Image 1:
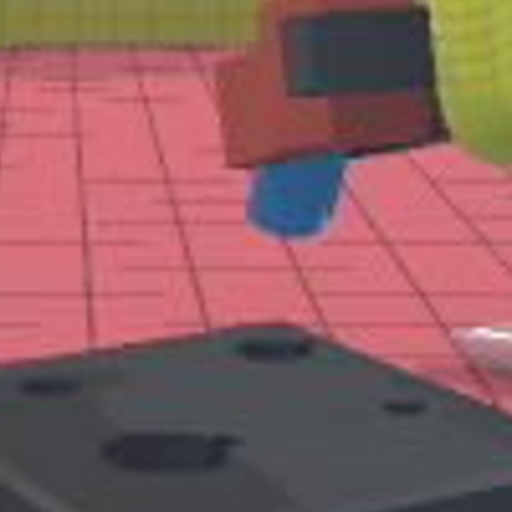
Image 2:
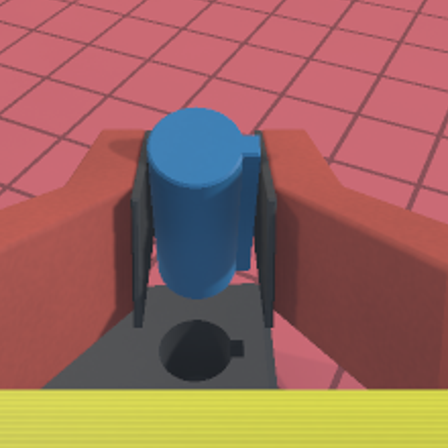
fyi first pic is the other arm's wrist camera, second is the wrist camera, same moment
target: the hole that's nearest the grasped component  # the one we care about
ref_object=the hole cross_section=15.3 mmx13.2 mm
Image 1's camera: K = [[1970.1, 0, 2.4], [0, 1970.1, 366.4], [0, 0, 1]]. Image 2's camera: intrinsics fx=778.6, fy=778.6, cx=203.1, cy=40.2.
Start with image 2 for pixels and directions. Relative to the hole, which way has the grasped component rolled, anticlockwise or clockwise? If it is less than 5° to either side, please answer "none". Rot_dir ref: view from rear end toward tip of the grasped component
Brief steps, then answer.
Across its tip, its midline runs from (151, 262) to (242, 262)
Matched to the hole, that would run from (151, 263) to (242, 261)
So it's rolled about 1° clockwise
=> none
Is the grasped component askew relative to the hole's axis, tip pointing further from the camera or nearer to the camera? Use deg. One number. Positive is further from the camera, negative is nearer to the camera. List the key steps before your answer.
Tip at (197, 262)
30 mm back along its center line: (195, 159)
If it were straight, that would be at (192, 110)
The difference has a component of 39.7 px nearer to the camera
At about 4.26 px/mm, that's 39.7 / 4.26 = 9.3 mm
Its rear end leans asin(9.3 / 30) = 18° that way, so its tip points further from the camera
=> 18
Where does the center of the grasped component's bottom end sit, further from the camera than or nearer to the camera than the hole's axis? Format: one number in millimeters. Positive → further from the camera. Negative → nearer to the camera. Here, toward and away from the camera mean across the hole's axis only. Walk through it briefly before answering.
Image 2: tip at (197, 262), hole at (195, 349)
Image 1: tip at (283, 219), hole at (271, 350)
Let g be the gap along the axis, d the offset away from image 2's camera, and s the offset to the right in image 2
s ≈ 0.7 mm
In image 2 it looks 13.3 mm out along the axis: 0.63 g + 0.78 d = 13.3
In image 1 it looks 21.5 mm out along the axis: 0.96 g + 0.23 d + 0.17 s = 21.5
Solving: g = 22.6 mm, d = -1.2 mm
=> -1.2
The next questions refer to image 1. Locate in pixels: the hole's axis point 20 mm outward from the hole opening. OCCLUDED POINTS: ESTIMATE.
(275, 233)
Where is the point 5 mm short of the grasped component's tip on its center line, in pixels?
(289, 192)
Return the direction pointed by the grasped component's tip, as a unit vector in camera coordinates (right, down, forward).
[-0.14, 0.83, 0.54]
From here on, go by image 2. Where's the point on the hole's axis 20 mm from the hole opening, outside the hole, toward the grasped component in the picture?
(193, 268)
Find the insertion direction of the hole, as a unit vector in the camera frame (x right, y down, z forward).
[0.02, 0.87, 0.49]
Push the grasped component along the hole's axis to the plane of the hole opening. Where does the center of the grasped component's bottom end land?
(199, 354)
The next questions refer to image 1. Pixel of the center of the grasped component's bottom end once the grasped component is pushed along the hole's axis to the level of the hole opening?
(279, 351)
